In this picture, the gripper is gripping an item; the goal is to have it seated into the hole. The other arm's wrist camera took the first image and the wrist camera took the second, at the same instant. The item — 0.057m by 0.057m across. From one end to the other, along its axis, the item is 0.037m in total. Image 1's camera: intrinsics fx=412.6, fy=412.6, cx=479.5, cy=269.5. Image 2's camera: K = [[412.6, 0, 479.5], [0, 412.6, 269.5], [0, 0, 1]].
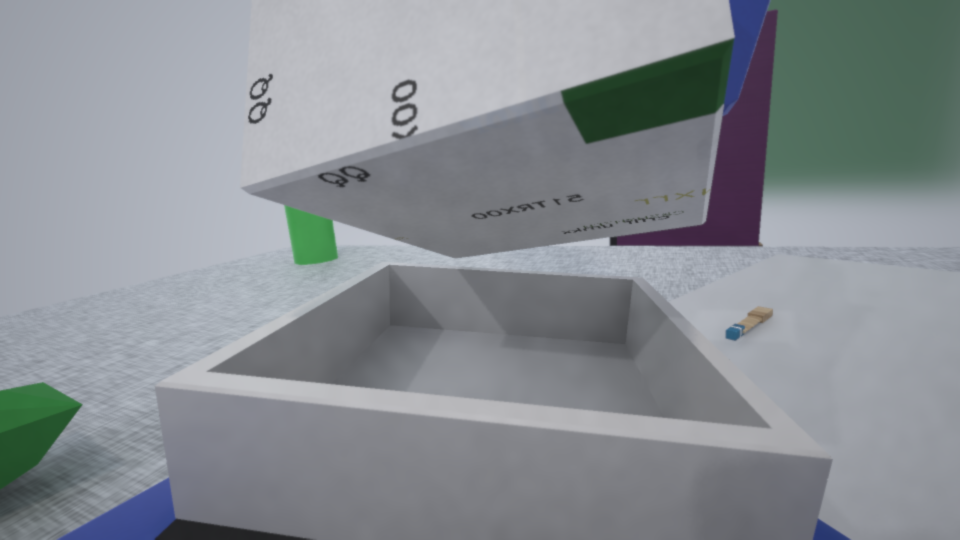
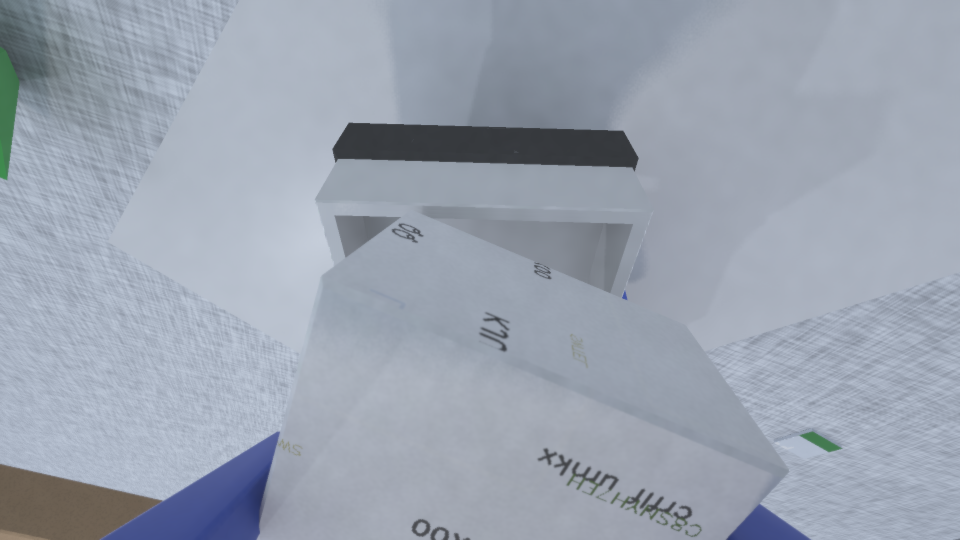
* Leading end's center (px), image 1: [517, 212]
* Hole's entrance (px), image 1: [493, 309]
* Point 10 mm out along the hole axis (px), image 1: [496, 253]
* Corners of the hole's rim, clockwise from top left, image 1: [205, 371], [388, 264], [633, 279], [772, 428]
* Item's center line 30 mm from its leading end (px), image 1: [508, 48]
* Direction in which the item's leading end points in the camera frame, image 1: [0.04, 0.99, -0.17]
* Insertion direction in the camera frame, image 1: [-0.03, 0.97, 0.22]
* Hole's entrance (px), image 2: [480, 318]
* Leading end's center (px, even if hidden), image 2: [493, 378]
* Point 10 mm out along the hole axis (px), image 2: [479, 351]
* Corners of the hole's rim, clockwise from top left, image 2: [334, 215], [633, 224], [578, 387], [377, 381]
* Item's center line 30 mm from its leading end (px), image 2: [473, 495]
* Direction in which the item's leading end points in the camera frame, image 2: [0.13, -0.34, 0.93]
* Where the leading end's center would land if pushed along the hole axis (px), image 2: [493, 318]
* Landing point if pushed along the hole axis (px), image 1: [511, 310]

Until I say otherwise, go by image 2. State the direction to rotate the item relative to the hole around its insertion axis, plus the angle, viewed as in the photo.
counterclockwise, 19°

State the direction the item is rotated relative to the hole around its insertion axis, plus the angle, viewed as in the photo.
clockwise, 19°

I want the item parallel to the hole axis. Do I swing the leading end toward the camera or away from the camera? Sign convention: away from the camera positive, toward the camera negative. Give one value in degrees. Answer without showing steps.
-22

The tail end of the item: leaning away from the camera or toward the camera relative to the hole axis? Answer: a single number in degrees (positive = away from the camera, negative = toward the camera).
-22

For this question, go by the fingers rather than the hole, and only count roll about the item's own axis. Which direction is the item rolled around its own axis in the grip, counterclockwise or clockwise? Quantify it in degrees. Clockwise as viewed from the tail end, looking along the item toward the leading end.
Clockwise, 20°

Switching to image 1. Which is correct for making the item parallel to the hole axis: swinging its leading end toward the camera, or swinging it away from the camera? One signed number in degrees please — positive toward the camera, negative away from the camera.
-22

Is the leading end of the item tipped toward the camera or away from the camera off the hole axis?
Toward
